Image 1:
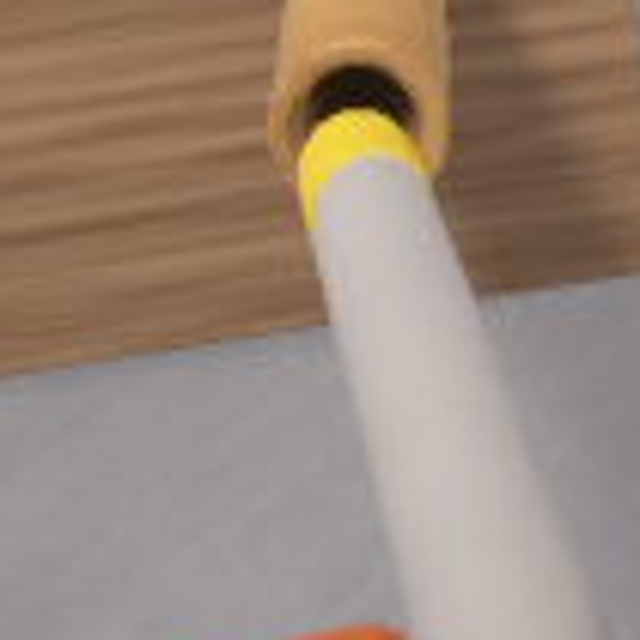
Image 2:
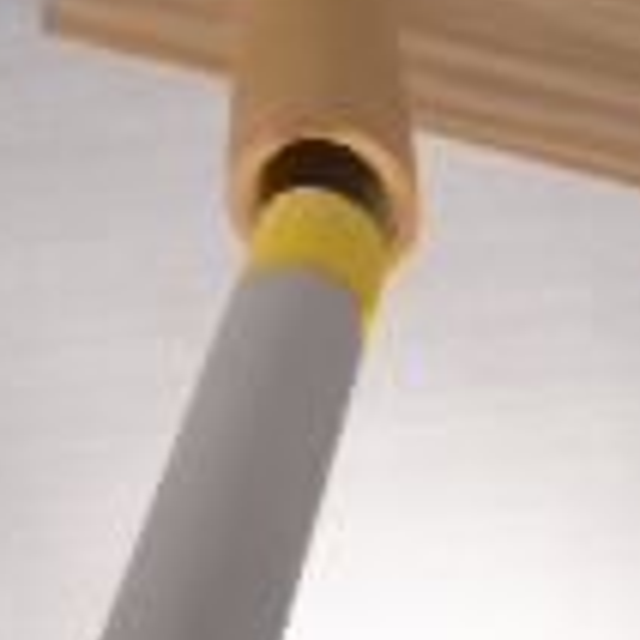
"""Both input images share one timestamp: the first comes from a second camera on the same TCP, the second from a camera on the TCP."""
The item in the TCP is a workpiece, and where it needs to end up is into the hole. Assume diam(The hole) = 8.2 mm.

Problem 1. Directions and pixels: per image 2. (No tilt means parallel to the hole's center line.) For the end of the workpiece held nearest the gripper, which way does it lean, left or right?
left

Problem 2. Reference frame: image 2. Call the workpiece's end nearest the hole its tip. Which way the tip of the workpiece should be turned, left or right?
It should be turned to the left.

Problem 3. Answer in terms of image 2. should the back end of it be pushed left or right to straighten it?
right

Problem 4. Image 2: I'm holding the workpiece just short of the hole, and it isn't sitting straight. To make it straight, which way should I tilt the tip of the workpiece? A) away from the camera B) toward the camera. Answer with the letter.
A
